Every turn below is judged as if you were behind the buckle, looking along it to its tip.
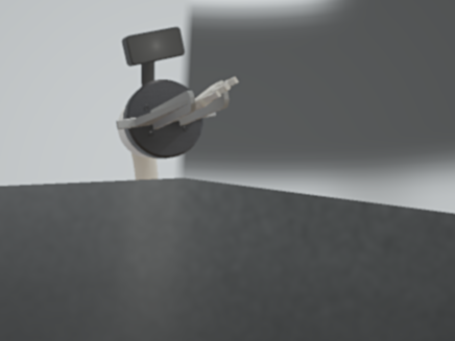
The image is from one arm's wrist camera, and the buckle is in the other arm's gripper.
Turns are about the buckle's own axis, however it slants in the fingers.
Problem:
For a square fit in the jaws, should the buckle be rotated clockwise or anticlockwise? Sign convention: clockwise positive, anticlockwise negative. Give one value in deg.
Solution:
-29
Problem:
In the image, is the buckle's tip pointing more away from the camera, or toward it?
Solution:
toward
